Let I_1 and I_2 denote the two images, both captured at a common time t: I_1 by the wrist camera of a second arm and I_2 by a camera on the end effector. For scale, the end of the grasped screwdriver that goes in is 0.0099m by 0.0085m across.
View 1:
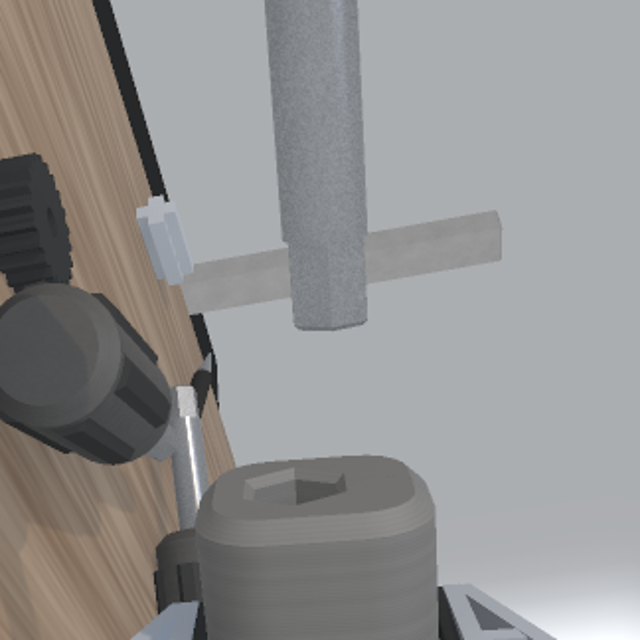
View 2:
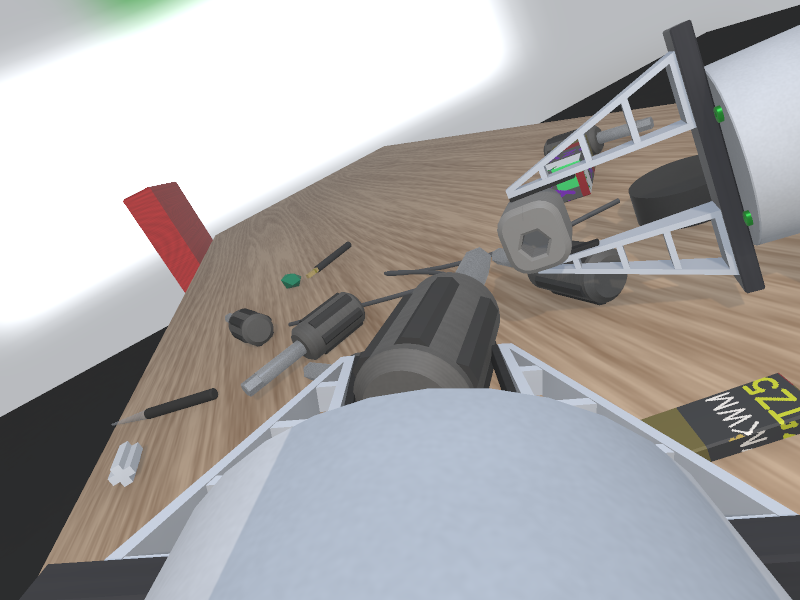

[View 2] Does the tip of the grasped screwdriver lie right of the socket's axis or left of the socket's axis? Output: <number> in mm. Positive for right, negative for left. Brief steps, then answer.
Tip at (478, 260), socket at (534, 245)
Gap along the axis ≈ 13.9 mm
Pushed straight in, it lands at (484, 247)
Its miss has a component of 45.8 px left
Scale that way ≈ 2.8 px/mm
Offset = 45.8 / 2.8 = 16.4 mm
Answer: -16.4

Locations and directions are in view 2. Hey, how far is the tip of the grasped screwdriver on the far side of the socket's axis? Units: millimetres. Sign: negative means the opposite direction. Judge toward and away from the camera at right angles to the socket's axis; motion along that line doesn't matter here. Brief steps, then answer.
View 2: tip at (478, 260), socket at (534, 245)
View 1: tip at (330, 324), socket at (294, 485)
Let g be the gap along the axis, d the offset away from view 2's camera, and s the offset to the right in view 2
s ≈ -16.3 mm
In view 2 it looks 8.9 mm out along the axis: 0.31 g + 0.94 d + 0.13 s = 8.9
In view 1 it looks 18.6 mm out along the axis: 0.95 g + 0.22 d - 0.24 s = 18.6
Solving: g = 13.8 mm, d = 7.2 mm
Answer: +7.2

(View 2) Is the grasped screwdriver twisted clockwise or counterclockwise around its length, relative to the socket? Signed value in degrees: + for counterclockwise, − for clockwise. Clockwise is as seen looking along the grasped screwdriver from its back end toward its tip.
+1

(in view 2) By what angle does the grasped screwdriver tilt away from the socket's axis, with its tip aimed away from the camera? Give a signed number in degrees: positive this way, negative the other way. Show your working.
Tip at (478, 260)
50 mm back along its center line: (450, 322)
If it were straight, that would be at (445, 323)
The difference has a component of 2.8 px toward the camera
At about 3.37 px/mm, that's 2.8 / 3.37 = 0.8 mm
Its back end leans asin(0.8 / 50) = 1° that way, so its tip points away from the camera
Answer: +1

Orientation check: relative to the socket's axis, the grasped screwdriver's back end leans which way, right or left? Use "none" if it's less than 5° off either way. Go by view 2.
none
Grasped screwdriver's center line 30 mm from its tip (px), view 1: (313, 45)
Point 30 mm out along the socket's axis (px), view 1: (272, 194)
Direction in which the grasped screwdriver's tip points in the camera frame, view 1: [0.08, 0.93, 0.37]
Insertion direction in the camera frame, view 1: [0.09, 0.93, 0.35]
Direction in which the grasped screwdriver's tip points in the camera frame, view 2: [0.28, -0.39, 0.88]
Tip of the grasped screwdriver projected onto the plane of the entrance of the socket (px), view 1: (337, 437)

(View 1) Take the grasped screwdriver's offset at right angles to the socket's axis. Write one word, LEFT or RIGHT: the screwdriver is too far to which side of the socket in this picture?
RIGHT
